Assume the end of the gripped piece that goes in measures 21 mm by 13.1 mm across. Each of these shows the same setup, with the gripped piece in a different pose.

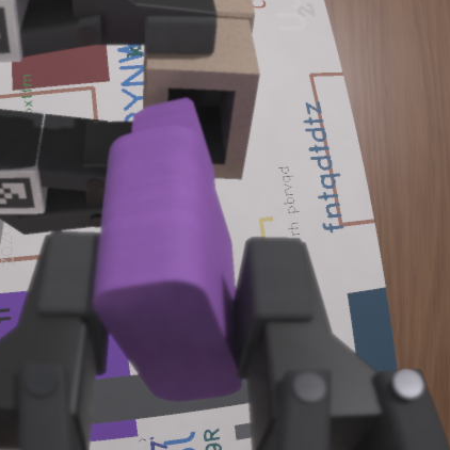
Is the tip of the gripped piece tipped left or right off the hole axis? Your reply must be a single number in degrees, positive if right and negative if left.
0

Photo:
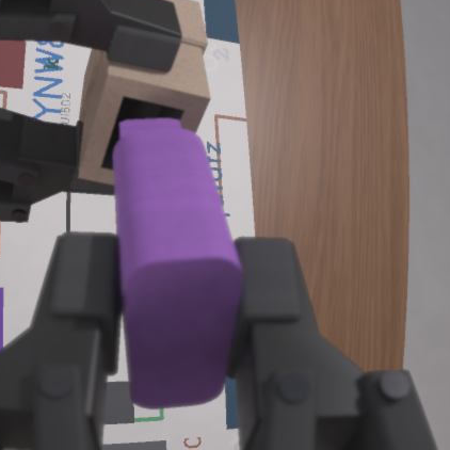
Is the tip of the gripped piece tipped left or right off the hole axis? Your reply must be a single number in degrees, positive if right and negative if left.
-4

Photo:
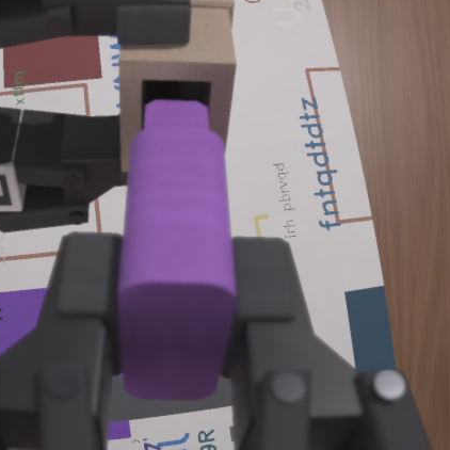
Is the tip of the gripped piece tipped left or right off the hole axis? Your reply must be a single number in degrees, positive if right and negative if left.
0

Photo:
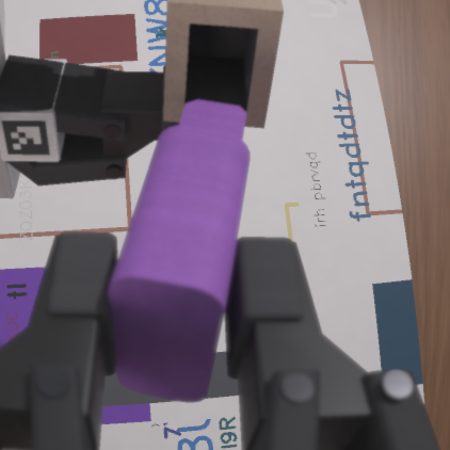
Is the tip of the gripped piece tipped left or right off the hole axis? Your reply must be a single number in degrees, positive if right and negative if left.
8

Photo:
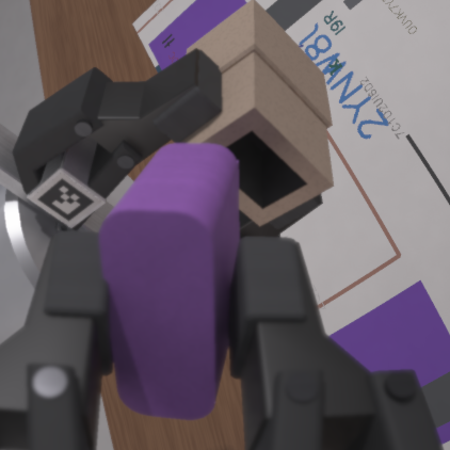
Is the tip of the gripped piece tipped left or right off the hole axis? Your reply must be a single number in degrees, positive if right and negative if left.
6

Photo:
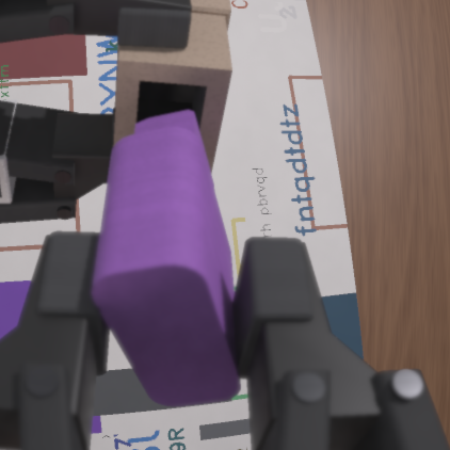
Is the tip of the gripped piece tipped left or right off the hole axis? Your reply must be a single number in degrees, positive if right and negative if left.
0

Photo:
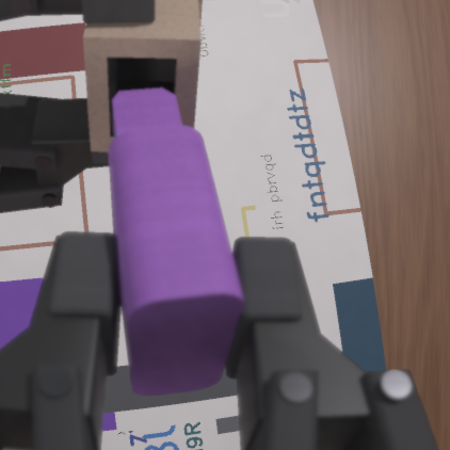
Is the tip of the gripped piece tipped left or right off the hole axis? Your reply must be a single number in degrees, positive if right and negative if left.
-9

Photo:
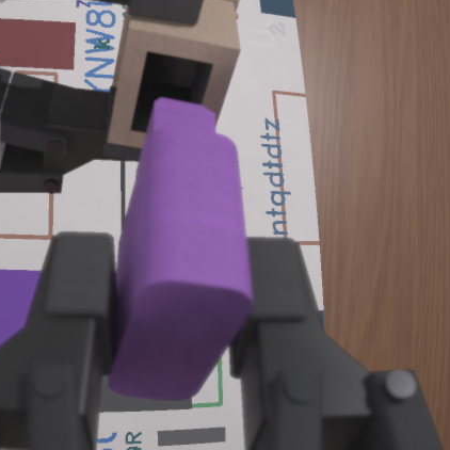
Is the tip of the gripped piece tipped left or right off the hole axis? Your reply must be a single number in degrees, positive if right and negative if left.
-1
